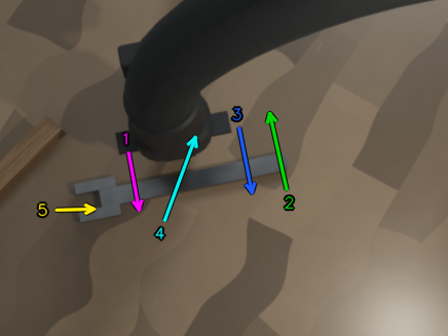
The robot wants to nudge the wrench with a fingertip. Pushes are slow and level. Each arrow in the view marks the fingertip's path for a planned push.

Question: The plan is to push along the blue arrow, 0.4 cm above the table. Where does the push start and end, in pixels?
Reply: From [239, 128] to [252, 192]

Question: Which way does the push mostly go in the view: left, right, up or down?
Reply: down

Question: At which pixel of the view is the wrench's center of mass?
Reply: [173, 184]

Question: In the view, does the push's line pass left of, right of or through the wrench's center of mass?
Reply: Right of it

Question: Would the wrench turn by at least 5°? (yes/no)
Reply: yes
